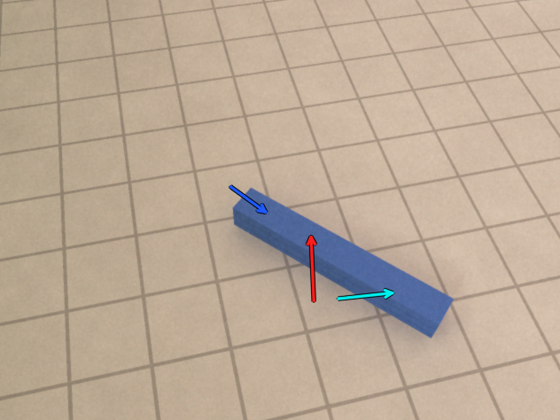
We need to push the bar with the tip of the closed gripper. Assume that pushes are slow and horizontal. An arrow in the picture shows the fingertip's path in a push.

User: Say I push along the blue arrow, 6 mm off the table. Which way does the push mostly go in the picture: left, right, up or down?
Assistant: right

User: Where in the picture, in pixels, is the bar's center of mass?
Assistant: (336, 259)

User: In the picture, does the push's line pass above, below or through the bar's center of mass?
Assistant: Through it

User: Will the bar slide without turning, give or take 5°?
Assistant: Yes
